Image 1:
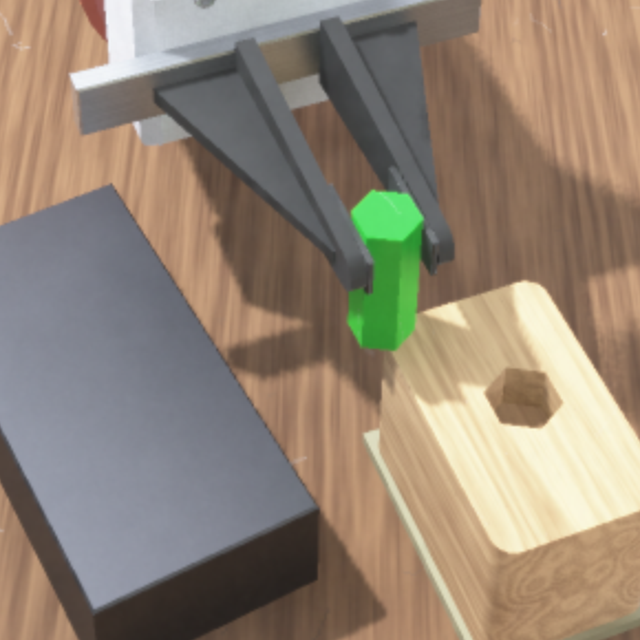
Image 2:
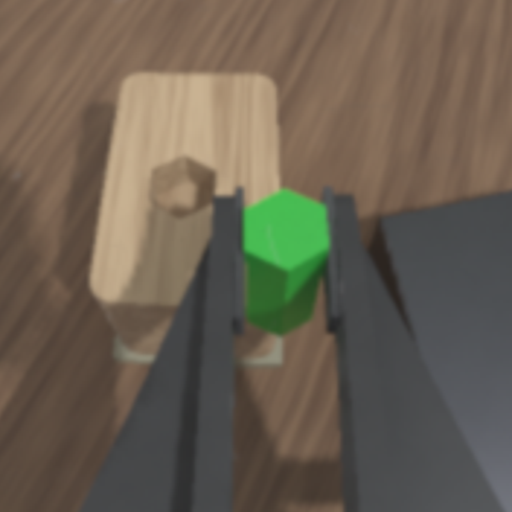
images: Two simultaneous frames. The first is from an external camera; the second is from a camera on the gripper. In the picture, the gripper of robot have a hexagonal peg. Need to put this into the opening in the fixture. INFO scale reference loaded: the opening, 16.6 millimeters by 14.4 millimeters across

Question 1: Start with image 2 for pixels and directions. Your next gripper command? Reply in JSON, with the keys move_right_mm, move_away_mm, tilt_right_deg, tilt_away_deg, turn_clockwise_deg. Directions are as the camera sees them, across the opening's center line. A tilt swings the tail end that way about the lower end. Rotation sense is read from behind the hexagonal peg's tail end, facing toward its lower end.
{"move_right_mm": -17.6, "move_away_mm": 29.2, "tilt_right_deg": 0, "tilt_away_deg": 0, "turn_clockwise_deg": 2}
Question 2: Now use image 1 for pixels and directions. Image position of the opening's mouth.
(523, 397)
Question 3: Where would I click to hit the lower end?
(381, 326)
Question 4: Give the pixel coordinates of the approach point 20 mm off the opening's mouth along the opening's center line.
(531, 335)
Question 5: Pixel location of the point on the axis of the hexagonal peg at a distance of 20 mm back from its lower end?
(384, 263)
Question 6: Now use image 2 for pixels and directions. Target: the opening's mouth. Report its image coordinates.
(182, 186)
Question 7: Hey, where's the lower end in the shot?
(278, 304)
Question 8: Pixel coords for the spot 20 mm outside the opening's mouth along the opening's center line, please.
(174, 134)
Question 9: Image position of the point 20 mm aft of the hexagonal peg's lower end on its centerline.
(282, 265)
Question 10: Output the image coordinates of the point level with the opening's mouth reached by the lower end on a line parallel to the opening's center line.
(278, 304)
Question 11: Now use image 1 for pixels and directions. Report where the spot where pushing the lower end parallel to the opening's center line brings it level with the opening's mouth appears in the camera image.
(381, 326)
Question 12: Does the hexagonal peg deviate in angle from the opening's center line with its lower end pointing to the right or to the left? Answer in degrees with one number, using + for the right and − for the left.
0
